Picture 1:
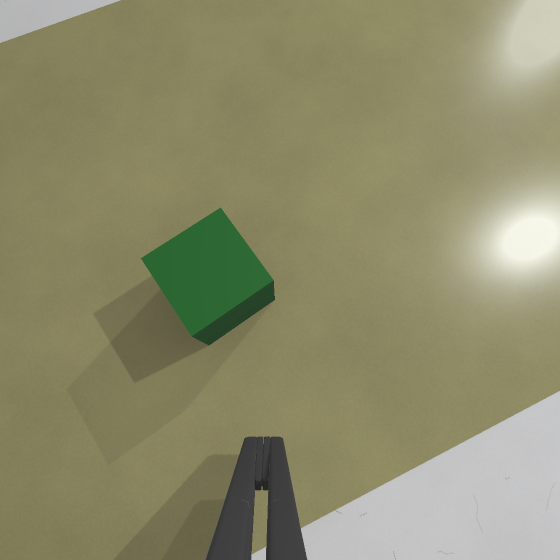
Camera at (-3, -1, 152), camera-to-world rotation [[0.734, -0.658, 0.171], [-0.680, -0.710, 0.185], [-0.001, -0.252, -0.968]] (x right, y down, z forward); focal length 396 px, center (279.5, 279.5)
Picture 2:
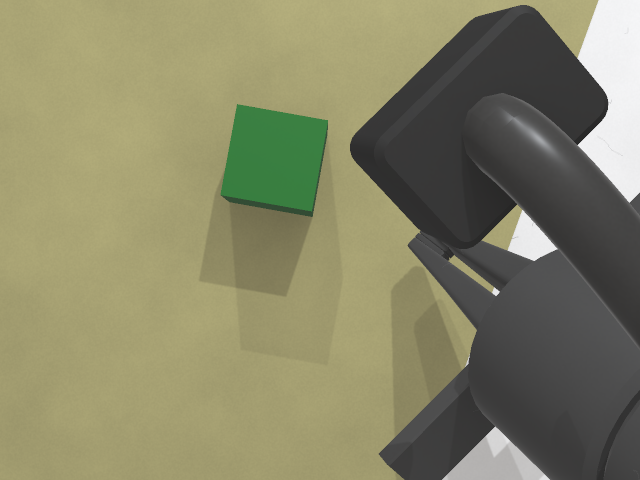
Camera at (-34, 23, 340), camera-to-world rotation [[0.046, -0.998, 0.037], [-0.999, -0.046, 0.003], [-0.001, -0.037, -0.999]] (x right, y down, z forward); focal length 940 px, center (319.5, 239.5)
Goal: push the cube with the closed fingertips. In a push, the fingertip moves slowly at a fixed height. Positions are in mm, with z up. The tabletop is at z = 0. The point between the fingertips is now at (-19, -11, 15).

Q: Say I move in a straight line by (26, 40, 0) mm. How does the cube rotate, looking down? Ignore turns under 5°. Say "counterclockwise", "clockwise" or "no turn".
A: counterclockwise

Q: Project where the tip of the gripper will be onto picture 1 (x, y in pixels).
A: (243, 298)

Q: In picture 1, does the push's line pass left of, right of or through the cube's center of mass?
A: Right of it

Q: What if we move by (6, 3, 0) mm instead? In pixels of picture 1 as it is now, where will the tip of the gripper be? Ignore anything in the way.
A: (269, 420)
